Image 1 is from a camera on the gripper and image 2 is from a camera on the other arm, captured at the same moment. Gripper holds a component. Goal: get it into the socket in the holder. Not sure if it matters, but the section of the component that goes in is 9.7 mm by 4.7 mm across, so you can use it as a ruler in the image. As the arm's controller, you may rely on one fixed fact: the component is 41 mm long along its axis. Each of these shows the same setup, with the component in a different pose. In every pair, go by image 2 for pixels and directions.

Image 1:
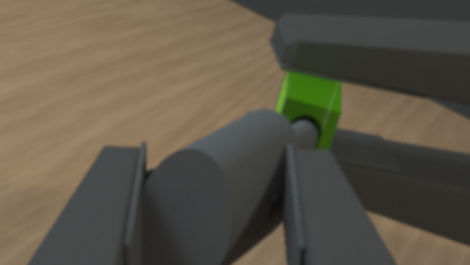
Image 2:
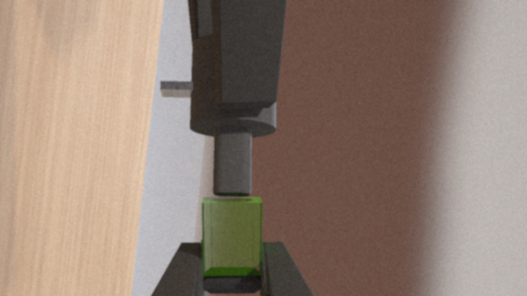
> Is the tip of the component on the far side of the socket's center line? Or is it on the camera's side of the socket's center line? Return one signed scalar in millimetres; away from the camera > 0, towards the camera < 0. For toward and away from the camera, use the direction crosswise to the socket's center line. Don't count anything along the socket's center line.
0
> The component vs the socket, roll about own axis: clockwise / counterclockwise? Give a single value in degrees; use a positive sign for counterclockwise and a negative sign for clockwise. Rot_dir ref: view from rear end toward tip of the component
0
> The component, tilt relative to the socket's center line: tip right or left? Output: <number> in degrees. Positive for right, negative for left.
-1
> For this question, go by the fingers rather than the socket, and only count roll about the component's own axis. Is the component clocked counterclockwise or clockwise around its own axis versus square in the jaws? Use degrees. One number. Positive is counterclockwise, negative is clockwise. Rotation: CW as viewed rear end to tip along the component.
-15
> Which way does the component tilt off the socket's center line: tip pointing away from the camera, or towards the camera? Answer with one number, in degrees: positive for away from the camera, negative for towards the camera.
-22
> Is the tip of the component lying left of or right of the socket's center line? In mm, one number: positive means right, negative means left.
0
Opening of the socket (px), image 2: [231, 199]
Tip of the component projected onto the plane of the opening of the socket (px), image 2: [231, 199]

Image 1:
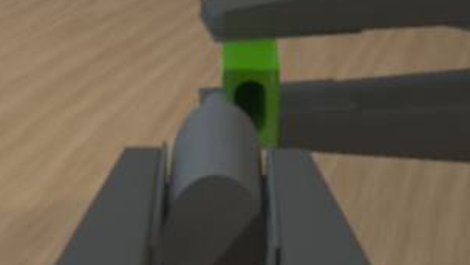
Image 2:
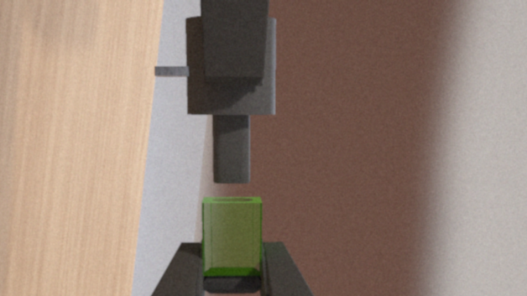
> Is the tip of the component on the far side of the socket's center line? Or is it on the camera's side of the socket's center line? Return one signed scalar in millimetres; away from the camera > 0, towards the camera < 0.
+6
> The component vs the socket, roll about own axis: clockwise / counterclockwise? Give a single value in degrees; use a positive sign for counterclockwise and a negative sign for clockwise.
0
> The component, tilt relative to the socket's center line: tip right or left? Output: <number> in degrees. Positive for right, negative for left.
0
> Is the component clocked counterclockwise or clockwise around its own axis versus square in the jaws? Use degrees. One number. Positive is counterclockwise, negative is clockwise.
0
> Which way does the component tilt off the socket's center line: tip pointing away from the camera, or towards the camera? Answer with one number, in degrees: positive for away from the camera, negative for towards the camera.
0
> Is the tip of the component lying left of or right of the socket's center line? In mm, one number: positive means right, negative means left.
0
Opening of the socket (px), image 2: [231, 199]
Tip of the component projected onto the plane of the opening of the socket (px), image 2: [231, 196]
